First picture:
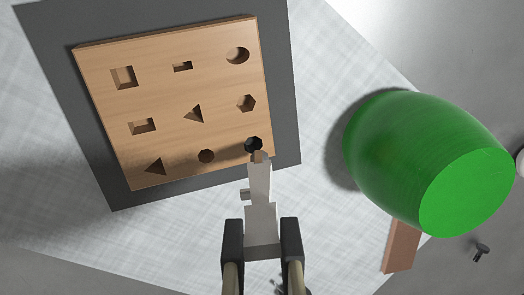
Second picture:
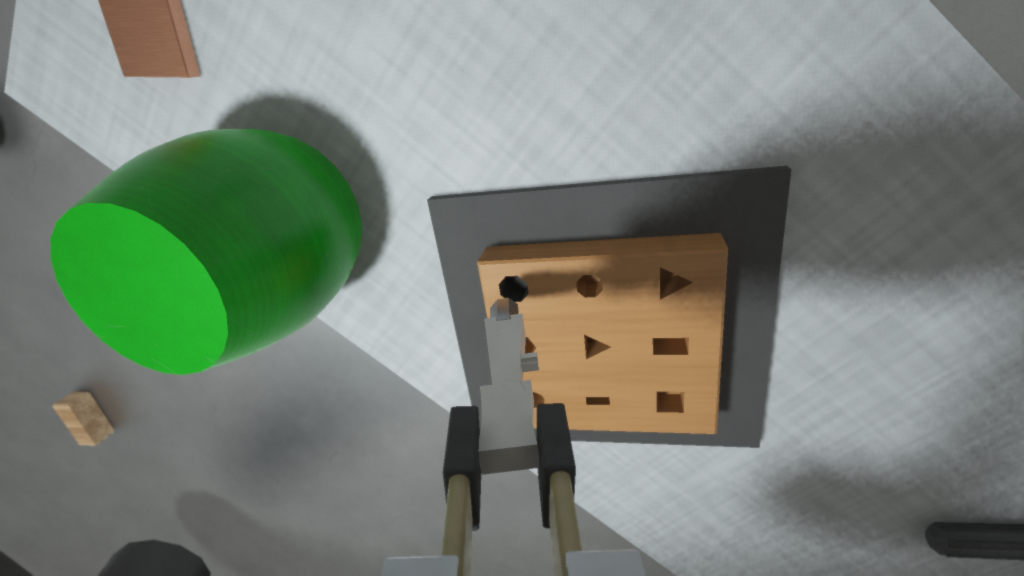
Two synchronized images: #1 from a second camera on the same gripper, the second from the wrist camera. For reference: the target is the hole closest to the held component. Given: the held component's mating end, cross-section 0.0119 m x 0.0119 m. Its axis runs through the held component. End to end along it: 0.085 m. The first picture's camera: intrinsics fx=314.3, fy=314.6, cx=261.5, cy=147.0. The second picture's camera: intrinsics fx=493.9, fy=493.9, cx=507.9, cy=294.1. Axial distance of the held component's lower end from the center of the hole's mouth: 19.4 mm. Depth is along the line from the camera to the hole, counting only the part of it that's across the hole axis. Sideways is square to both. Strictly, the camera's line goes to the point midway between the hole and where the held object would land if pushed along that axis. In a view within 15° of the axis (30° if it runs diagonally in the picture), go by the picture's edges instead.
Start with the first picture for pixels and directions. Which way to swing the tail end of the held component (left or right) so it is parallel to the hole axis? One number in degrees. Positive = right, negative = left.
12
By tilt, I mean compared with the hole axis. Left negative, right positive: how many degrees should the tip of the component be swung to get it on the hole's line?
-12°
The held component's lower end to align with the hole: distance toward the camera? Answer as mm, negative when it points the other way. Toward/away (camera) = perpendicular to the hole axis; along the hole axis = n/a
-0.1
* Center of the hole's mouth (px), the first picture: [253, 144]
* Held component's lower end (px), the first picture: [259, 157]
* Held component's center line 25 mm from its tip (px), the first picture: [260, 177]
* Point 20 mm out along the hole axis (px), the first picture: [259, 157]
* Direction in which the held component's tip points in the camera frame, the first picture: [-0.02, -0.46, 0.89]
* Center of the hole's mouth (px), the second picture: [513, 289]
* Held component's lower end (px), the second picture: [504, 309]
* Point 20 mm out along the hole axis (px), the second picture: [504, 310]
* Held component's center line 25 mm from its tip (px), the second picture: [505, 341]
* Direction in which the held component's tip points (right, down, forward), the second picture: [-0.02, -0.46, 0.89]
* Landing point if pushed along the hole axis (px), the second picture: [513, 289]
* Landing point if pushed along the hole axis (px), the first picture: [253, 144]
